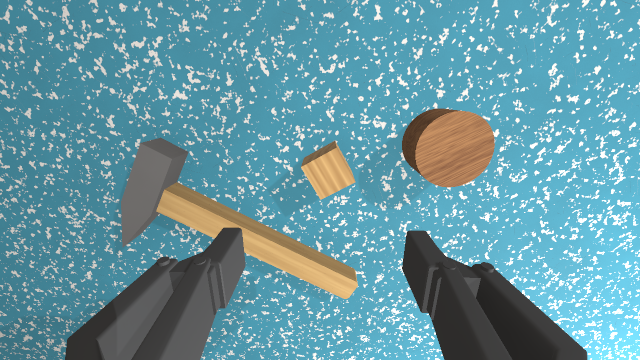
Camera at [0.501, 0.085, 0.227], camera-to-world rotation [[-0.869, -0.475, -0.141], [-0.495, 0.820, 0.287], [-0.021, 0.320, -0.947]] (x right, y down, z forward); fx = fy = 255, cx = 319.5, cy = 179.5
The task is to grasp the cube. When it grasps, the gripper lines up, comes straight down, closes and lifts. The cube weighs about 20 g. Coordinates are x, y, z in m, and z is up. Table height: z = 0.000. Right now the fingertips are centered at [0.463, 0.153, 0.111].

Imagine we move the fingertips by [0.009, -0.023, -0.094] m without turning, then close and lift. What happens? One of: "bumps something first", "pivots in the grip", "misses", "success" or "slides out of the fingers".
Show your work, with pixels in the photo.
Open fingertips: [279, 159] and [379, 161]
Their height above the table: 0.017 m
Way in: clear.
The fingers overlap it by 0.015 m from their tips.
Width at the pads: 0.041 m
Once gripped, the pads press on it about 10° from head-on.
Weight: about 20 g
Center of mass: [328, 169], 0.008 m horizontally from the middle of where it's gripped
The pads can hold that.
Answer: success
